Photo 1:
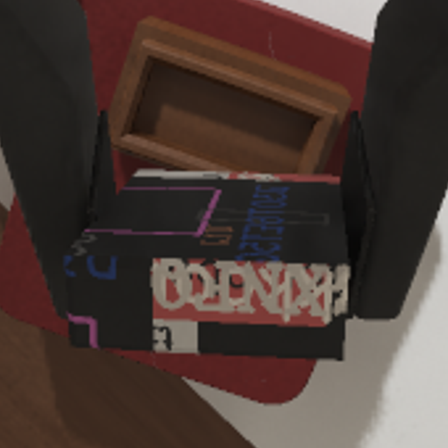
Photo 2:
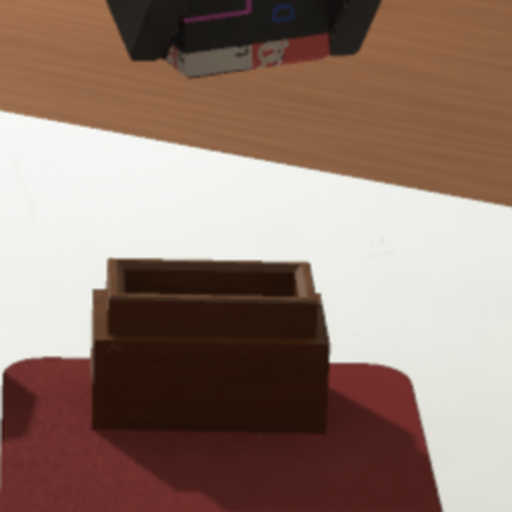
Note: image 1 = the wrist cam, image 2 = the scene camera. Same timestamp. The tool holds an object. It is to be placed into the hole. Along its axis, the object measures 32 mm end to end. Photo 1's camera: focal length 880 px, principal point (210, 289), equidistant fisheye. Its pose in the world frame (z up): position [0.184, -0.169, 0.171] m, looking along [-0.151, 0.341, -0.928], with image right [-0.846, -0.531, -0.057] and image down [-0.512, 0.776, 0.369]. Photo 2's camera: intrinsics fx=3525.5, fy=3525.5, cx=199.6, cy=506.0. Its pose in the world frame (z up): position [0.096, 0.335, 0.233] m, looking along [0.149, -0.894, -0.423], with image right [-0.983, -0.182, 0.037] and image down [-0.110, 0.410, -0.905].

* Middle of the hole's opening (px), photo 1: (221, 128)
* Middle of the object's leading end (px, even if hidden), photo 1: (238, 205)
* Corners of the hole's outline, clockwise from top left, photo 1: (151, 63), (317, 122), (289, 192), (127, 135)
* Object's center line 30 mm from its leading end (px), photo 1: (205, 302)
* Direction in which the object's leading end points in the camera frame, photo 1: [0.11, -0.35, 0.93]
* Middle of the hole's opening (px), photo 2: (211, 278)
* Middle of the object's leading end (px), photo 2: (247, 62)
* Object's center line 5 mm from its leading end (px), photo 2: (246, 29)
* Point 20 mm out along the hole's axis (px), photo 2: (216, 150)
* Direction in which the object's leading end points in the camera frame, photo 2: [0.02, 0.91, 0.42]
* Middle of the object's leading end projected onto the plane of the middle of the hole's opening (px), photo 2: (237, 281)
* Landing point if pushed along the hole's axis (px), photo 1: (244, 142)
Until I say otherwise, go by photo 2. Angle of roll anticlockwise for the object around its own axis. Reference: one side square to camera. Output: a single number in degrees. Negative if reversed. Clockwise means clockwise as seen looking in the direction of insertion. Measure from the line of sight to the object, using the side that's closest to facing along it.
22
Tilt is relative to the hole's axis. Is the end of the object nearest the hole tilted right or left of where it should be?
right
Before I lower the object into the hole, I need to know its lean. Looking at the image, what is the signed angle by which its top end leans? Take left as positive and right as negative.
4°
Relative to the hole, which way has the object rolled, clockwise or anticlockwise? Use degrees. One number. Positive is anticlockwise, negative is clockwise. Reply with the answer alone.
19
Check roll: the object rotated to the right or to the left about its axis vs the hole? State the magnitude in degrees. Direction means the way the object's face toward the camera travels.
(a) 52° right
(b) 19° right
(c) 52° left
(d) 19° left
b
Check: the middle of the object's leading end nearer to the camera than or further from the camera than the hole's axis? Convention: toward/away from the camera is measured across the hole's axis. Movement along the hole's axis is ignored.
Nearer
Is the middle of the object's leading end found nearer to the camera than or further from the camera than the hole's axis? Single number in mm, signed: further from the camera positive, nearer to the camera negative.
-0.7
